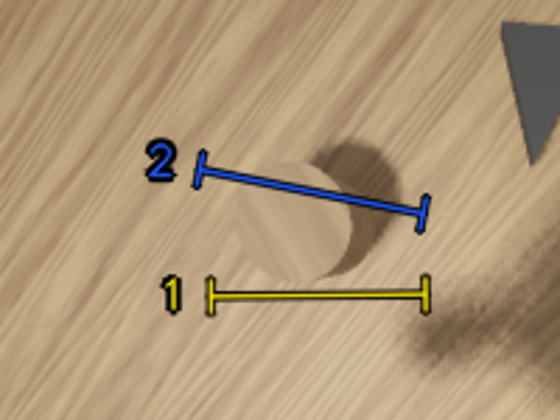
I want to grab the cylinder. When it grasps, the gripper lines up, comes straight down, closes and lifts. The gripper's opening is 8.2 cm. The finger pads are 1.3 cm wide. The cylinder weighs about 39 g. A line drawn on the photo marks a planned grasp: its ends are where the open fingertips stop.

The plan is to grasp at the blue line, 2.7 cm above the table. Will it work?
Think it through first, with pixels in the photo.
Open fingertips: (199, 169) and (423, 213)
Way in: clear.
The fingers overlap it by 2.9 cm from their tips.
Width at the pads: 3.5 cm
Once gripped, the pads press on it about 20° from head-on.
Weight: about 39 g
Center of mass: (311, 226), 1.2 cm horizontally from the middle of where it's gripped
The pads can hold that.
Answer: Yes.
